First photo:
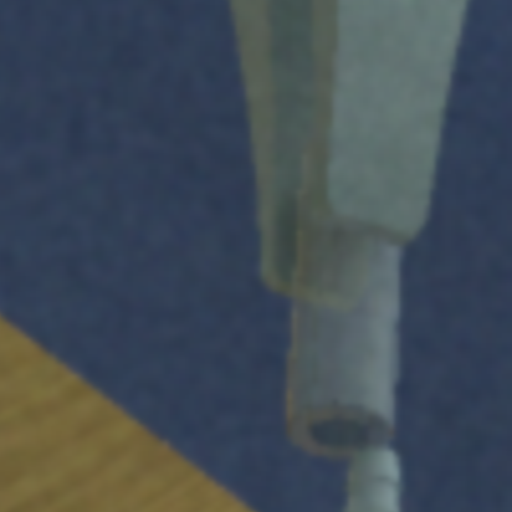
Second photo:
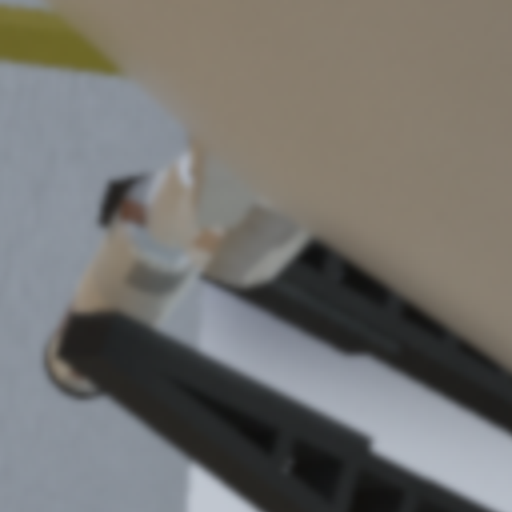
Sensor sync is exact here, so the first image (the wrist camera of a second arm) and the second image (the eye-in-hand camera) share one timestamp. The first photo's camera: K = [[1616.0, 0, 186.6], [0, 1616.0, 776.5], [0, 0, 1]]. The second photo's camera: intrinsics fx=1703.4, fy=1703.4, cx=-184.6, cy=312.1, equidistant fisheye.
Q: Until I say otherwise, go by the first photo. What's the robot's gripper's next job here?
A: Shift the gripped hose 3.5 mm to the right and 4.2 mm away from the viewer. Then slide it straight on.
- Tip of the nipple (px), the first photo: (374, 457)
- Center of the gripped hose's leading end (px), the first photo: (339, 433)
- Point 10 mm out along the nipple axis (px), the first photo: (378, 367)
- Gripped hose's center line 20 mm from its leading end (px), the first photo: (348, 254)
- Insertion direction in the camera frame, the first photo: [-0.07, 0.95, -0.29]
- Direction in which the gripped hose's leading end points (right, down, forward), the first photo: [-0.07, 0.95, -0.29]
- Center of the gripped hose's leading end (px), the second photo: (236, 226)
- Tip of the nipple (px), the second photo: (204, 171)
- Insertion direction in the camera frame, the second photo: [0.02, 0.24, 0.97]
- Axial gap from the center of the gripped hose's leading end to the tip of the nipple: 0.1 mm
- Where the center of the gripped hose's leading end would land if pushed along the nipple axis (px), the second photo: (235, 227)
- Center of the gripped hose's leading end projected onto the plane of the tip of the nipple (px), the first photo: (339, 434)

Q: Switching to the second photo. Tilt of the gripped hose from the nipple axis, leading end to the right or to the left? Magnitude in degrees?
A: 0°

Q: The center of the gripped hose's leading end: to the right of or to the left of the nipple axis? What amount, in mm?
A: Right, 2.4 mm

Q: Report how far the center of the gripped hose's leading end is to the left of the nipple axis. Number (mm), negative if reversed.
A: -2.4

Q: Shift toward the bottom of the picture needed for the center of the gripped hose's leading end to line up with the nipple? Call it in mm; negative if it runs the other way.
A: -4.9

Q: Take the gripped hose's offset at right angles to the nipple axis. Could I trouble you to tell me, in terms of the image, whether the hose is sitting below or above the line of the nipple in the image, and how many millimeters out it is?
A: Below, 4.9 mm
